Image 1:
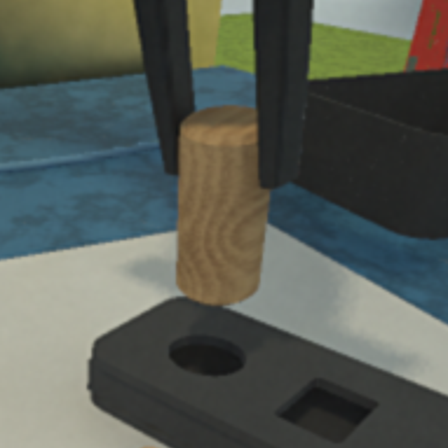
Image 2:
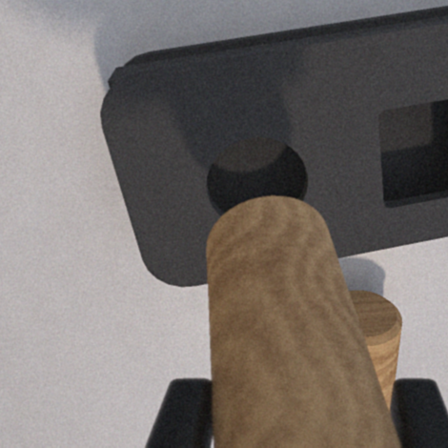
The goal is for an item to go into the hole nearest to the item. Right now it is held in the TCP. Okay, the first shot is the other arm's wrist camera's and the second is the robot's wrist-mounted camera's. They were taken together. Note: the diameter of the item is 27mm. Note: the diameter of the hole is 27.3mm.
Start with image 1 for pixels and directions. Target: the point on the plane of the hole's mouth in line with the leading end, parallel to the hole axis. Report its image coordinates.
(206, 354)
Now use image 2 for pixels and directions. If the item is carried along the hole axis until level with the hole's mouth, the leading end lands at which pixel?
(257, 185)
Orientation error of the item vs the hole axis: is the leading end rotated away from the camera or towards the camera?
towards
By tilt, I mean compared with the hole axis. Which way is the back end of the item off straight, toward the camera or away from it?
Away from the camera, by 8°.
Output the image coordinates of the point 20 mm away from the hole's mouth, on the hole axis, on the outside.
(264, 223)
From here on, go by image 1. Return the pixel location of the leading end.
(217, 286)
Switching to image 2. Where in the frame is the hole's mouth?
(257, 184)
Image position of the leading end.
(267, 239)
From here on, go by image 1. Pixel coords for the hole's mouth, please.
(206, 354)
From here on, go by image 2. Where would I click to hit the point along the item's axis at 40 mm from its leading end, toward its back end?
(297, 403)
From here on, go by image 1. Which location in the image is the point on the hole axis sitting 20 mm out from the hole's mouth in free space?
(214, 304)
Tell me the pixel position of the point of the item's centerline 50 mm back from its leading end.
(227, 140)
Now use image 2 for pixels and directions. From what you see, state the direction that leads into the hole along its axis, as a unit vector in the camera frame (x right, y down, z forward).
[-0.16, -0.41, 0.90]
